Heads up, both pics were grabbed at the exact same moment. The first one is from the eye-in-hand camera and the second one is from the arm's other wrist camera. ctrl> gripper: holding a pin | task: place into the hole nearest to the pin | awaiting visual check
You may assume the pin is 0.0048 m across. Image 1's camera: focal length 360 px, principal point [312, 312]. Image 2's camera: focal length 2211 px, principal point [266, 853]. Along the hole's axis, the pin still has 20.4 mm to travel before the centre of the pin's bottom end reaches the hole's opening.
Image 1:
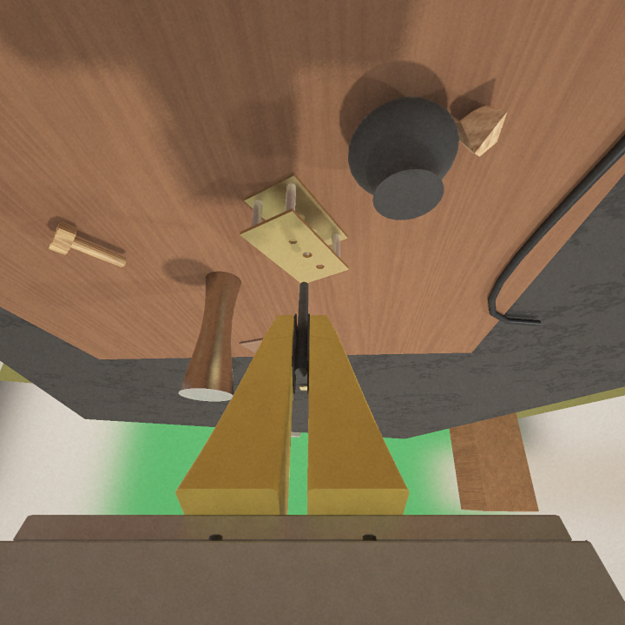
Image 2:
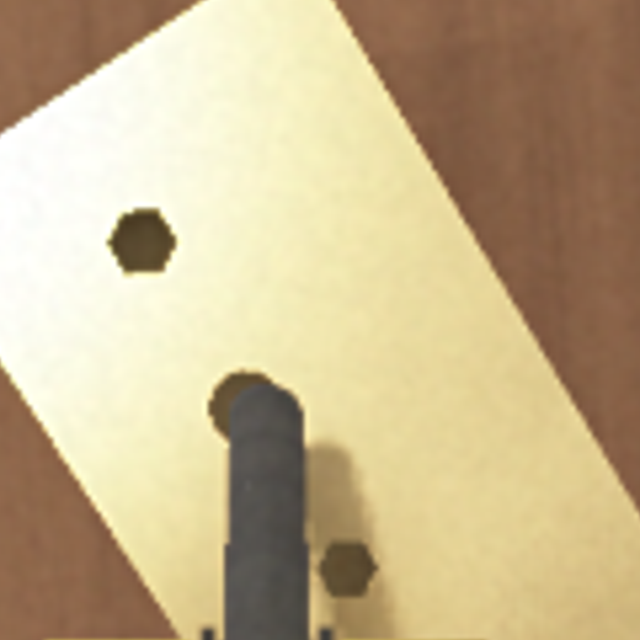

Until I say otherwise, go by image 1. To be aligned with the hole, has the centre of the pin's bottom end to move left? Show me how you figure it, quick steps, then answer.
Tip at [304, 285], hole at [307, 254]
Gap along the axis ≈ 20.4 mm
Pushed straight in, it lands at [305, 254]
Its miss has a component of 2.1 px left
Scale that way ≈ 1.8 px/mm
Offset = 2.1 / 1.8 = 1.2 mm
=> no

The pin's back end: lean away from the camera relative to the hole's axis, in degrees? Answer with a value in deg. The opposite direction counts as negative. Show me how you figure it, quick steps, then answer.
If it were straight, the pin would be seen about 59° from end-on
It's seen about 31° from end-on
Its back end leans 59 - 31 = 28° toward the camera, so its tip points away from the camera
=> -28

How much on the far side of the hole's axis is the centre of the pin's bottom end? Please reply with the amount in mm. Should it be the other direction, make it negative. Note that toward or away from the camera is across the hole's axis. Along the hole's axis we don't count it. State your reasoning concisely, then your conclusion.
Tip at [304, 285], hole at [307, 254]
Gap along the axis ≈ 20.4 mm
Pushed straight in, it lands at [305, 254]
Its miss has a component of 0.8 px toward the camera
Scale that way ≈ 1.06 px/mm
Offset = 0.8 / 1.06 = 0.8 mm
=> -0.8
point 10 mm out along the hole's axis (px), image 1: [306, 269]
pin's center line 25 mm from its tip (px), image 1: [303, 312]
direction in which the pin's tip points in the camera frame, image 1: [0.00, -0.58, 0.82]
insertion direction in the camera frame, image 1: [0.02, -0.89, 0.45]
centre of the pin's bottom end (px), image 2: [266, 417]
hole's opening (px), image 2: [246, 408]
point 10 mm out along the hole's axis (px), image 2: [247, 406]
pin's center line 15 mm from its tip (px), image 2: [266, 540]
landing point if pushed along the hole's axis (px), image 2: [262, 419]

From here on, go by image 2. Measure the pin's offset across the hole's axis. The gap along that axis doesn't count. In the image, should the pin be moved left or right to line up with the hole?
Left

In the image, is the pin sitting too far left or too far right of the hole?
Right

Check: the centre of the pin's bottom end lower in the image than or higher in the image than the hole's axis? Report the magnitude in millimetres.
0.8 mm lower
